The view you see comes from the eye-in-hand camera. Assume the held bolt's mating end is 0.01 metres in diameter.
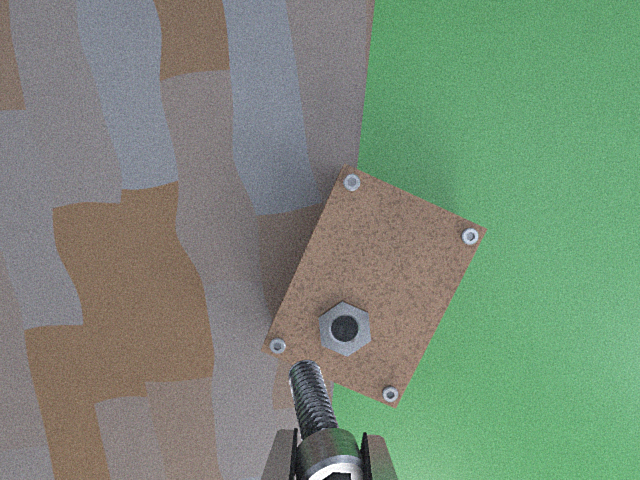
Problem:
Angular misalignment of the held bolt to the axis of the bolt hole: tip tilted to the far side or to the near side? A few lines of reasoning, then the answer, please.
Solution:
Tip at (303, 371)
30 mm back along its center line: (329, 467)
If it were straight, that would be at (296, 440)
The difference has a component of 34.4 px to the far side
At about 4.14 px/mm, that's 34.4 / 4.14 = 8.3 mm
Its rear end leans asin(8.3 / 30) = 16° that way, so its tip points to the near side
So: Near side
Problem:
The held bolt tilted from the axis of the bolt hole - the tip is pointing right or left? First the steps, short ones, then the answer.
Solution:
Tip at (303, 371)
30 mm back along its center line: (329, 467)
If it were straight, that would be at (296, 440)
The difference has a component of 31.3 px right
At about 4.5 px/mm, that's 31.3 / 4.5 = 7.0 mm
Its rear end leans asin(7.0 / 30) = 13° that way, so its tip points left
So: Left
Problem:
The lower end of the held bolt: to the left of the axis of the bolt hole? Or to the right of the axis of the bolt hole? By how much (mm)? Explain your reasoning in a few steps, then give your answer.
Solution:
Tip at (303, 371), bolt hole at (344, 329)
Gap along the axis ≈ 32.2 mm
Pushed straight in, it lands at (307, 330)
Its miss has a component of 37.0 px left
Scale that way ≈ 2.5 px/mm
Offset = 37.0 / 2.5 = 14.8 mm
So: Left, 14.8 mm
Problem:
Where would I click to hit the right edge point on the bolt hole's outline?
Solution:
(358, 329)
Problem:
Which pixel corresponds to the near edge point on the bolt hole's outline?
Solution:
(344, 316)
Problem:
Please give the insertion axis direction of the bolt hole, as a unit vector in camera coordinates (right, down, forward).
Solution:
[0.00, -0.12, 0.99]
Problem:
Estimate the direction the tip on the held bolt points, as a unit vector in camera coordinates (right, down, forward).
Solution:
[-0.24, -0.38, 0.90]
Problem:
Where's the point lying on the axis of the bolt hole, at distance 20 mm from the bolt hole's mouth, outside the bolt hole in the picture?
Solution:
(348, 351)
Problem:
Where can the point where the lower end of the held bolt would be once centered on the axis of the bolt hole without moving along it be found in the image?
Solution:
(352, 369)
